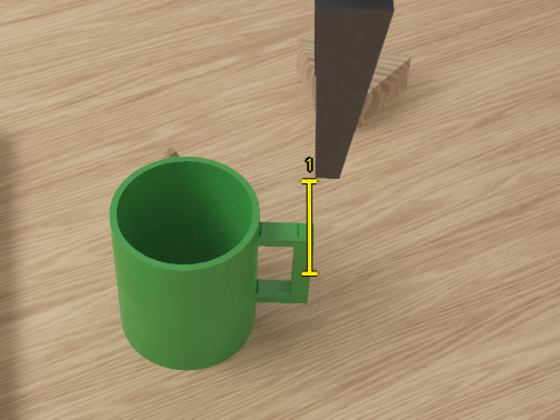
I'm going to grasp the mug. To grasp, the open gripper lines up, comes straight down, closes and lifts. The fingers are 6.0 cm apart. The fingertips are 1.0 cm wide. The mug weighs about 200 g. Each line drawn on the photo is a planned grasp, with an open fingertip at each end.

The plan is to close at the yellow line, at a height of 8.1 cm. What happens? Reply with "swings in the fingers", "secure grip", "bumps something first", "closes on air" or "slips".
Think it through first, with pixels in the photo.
Open fingertips: (309, 273) and (309, 181)
Way in: clear.
Between the pads: nothing. They close 0.6 cm short of it.
Answer: closes on air
